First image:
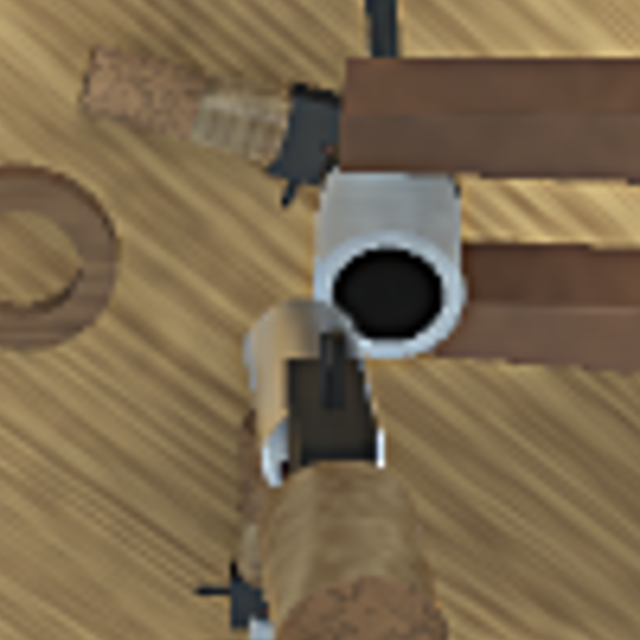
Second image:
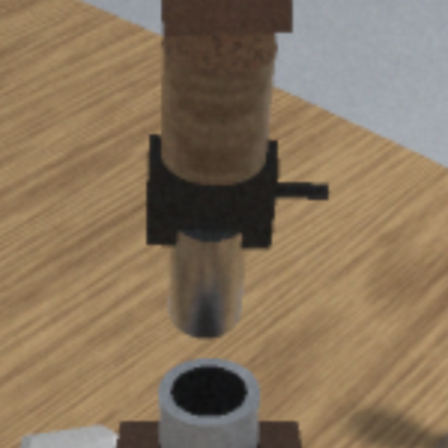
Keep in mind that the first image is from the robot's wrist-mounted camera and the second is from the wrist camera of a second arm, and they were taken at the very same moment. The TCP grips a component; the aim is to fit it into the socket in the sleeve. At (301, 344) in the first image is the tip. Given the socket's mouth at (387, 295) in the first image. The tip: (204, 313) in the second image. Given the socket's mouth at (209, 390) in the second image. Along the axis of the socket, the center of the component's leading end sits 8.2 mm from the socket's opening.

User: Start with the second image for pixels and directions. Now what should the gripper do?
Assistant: Tilt the component's back end 2° left and 8° away from the camera, pivoting on its tip. Move the component 0.07 cm right and 0.83 cm toward the camera. Then guide it straight in.
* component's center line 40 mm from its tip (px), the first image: (351, 595)
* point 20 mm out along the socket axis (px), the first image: (385, 411)
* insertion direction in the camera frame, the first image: [0.01, -0.49, 0.87]
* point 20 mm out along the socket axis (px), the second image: (209, 282)
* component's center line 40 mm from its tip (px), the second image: (217, 89)
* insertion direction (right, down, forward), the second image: [0.00, 0.83, 0.56]
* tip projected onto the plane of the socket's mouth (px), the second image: (204, 355)
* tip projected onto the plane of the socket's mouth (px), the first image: (305, 298)
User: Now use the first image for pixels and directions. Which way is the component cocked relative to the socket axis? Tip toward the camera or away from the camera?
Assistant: away
